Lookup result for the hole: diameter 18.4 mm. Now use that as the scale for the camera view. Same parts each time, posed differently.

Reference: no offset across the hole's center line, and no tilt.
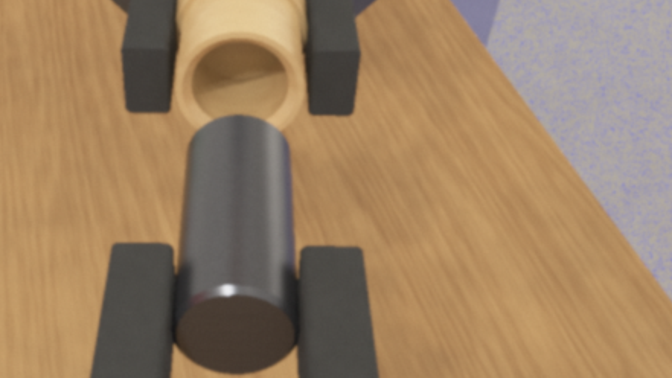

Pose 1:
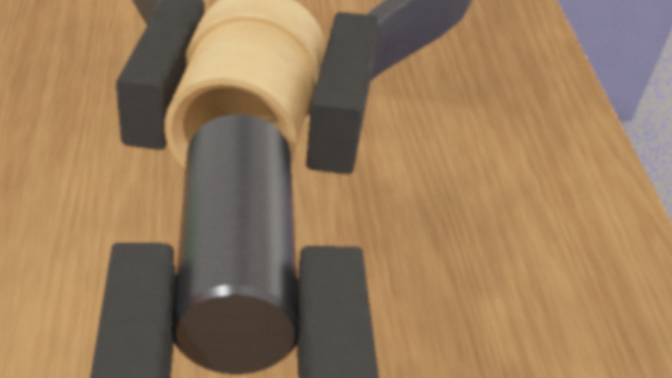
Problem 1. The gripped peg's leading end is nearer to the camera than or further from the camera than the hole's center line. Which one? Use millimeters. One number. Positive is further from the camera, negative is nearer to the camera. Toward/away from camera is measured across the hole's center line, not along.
-3
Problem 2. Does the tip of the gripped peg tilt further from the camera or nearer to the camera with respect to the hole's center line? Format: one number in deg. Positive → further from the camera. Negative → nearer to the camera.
+2.9
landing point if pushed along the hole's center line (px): x=248, y=128
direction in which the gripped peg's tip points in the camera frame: [0.03, -0.70, 0.72]

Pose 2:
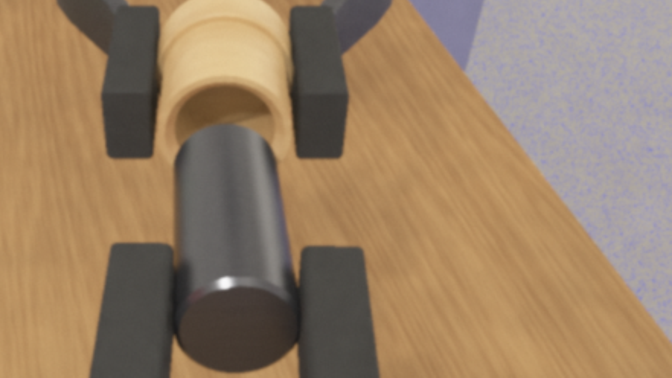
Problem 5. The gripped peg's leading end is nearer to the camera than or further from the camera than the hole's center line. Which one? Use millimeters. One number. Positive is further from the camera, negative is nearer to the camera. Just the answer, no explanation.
0
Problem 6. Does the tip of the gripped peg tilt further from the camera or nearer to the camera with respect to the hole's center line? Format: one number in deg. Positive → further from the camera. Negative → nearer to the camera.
+2.8
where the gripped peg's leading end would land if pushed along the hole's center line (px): x=224, y=135
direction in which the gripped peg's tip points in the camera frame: [-0.04, -0.64, 0.77]

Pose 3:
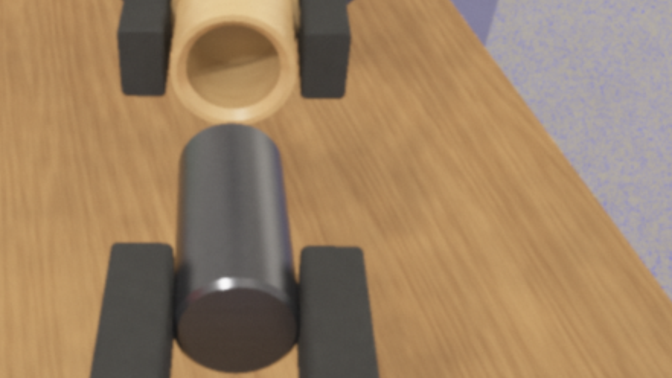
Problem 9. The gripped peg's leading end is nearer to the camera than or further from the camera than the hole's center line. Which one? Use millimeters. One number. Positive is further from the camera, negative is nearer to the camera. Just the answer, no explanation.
+2
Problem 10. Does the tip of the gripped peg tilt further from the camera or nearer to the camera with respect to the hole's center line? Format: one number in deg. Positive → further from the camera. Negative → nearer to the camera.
+3.9
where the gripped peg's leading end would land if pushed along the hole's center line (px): x=232, y=83
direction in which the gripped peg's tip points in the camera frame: [-0.01, -0.65, 0.76]

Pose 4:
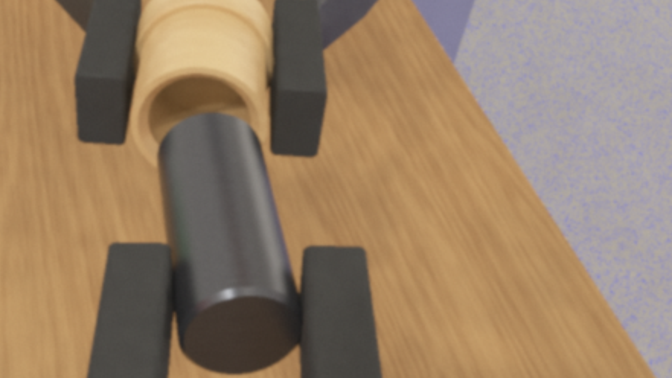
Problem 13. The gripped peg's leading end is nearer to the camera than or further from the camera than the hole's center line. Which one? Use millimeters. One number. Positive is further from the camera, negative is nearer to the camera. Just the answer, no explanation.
0
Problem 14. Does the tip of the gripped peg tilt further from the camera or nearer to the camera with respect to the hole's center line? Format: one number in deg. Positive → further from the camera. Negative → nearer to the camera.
-0.3
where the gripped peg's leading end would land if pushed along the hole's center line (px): x=210, y=126
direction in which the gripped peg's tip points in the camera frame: [-0.12, -0.71, 0.70]

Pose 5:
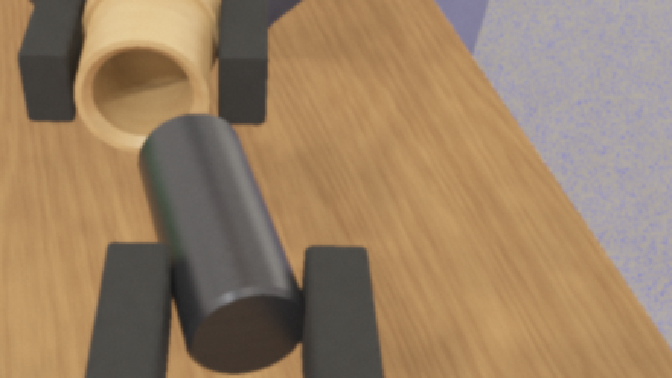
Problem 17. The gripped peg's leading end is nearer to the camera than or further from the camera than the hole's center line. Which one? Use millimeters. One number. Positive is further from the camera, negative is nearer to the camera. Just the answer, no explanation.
+1
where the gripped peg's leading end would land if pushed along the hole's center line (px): x=192, y=109
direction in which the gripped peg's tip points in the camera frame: [-0.22, -0.70, 0.68]
